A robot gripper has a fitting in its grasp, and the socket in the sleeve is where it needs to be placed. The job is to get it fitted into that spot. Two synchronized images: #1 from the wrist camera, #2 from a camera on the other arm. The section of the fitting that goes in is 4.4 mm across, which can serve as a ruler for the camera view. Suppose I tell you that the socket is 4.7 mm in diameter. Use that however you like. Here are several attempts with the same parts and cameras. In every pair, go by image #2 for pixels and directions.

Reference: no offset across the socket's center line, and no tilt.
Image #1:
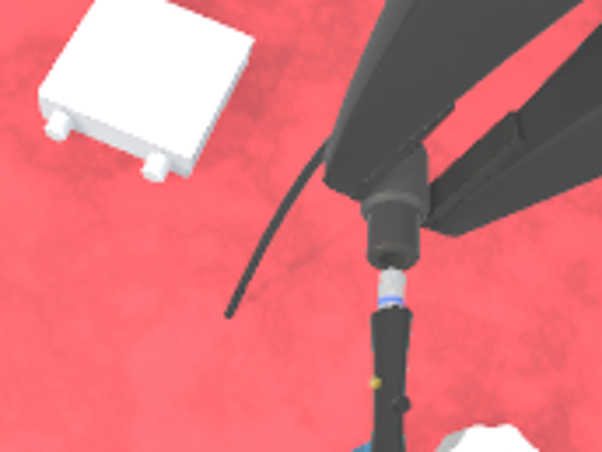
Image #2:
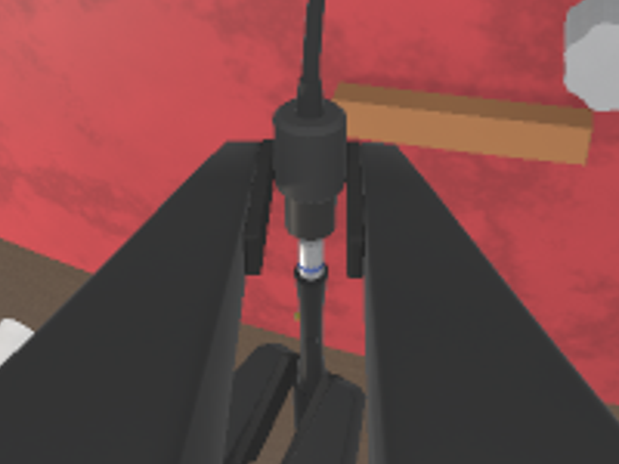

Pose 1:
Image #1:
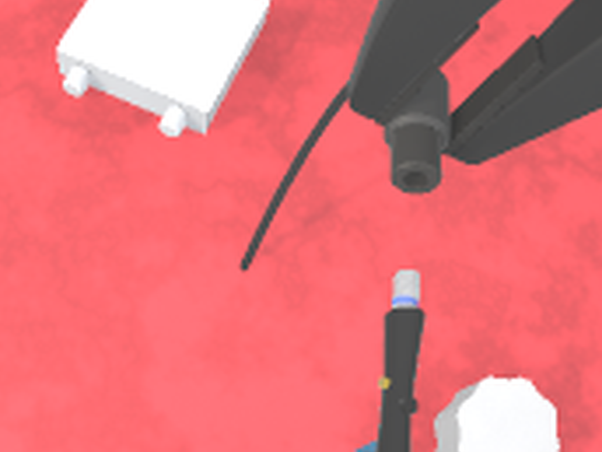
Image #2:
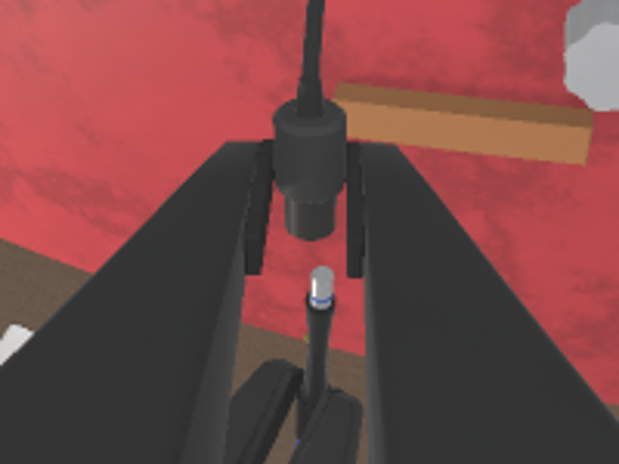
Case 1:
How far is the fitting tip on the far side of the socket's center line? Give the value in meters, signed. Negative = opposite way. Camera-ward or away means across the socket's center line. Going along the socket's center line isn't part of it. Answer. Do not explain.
0.005
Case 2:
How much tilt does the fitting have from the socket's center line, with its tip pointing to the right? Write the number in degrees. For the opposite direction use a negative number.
2
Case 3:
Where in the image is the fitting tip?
(322, 273)
